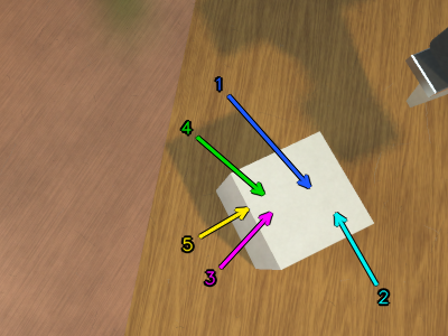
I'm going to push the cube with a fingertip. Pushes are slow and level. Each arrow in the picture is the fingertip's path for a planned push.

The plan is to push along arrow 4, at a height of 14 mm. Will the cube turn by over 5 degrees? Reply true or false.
false
